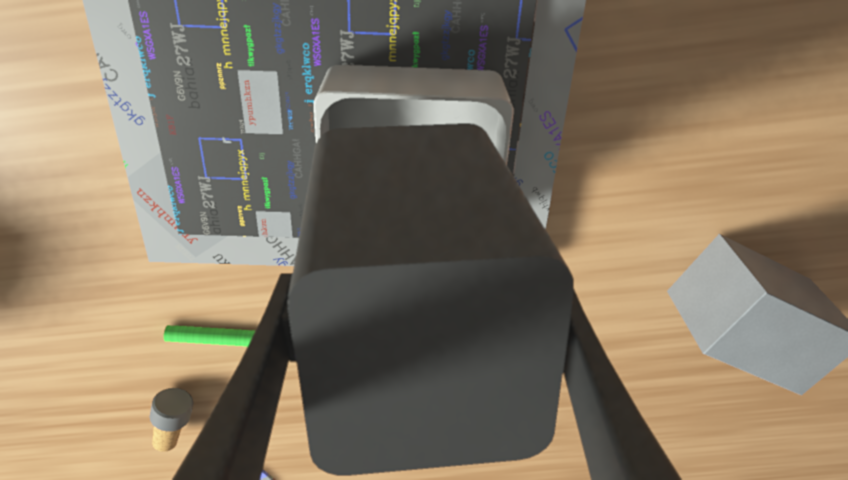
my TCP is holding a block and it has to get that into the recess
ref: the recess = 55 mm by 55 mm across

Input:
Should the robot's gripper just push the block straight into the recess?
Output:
Not yet. Tilt the block's back end 5° to the left and 4° away from the viewer, pivoting on its leading end. Turn it 3° clockwise, as seen from its back end. Then push it straight in.
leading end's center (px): [405, 206]
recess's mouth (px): [411, 185]
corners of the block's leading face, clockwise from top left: [311, 129], [491, 121], [484, 272], [328, 282]
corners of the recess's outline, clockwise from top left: [317, 95], [510, 103], [490, 260], [326, 255]
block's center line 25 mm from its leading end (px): [412, 249]
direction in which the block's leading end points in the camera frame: [-0.10, -0.48, 0.87]
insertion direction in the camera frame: [-0.01, -0.54, 0.84]
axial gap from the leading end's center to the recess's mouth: 14.3 mm
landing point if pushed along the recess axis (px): [406, 184]
